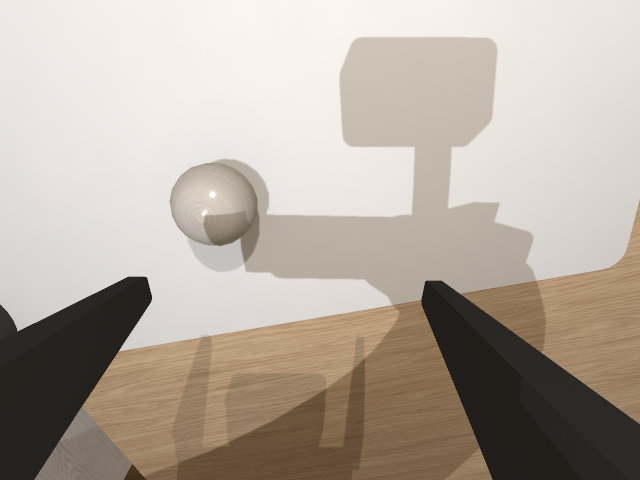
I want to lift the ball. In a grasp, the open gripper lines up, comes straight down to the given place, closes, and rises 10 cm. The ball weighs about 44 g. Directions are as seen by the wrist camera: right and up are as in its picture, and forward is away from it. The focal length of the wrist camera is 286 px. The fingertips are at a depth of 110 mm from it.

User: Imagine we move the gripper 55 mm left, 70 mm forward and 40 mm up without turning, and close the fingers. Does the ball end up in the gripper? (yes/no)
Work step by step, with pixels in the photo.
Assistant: Open fingertips: (128, 205) and (296, 208)
Their height above the table: 28 mm
Way in: clear.
The fingers overlap it by 23 mm from their tips.
Width at the pads: 50 mm
Once gripped, the pads press on it about 10° from head-on.
Weight: about 44 g
Center of mass: (215, 205), 0 mm horizontally from the middle of where it's gripped
The pads can hold that.
Answer: yes

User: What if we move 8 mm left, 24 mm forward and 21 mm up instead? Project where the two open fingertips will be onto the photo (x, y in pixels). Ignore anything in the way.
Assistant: (163, 233) and (386, 236)

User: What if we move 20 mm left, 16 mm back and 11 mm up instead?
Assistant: (59, 261) and (380, 265)
